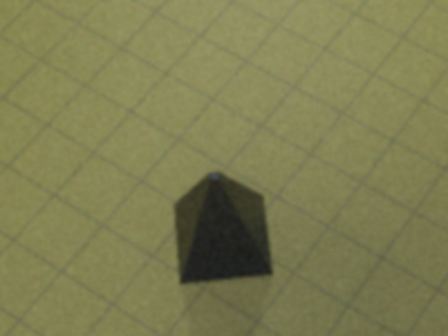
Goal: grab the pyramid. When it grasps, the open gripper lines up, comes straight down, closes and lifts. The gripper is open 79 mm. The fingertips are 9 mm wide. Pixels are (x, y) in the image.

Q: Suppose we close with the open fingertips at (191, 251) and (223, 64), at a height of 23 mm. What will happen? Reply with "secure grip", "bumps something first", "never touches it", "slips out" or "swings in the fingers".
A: secure grip
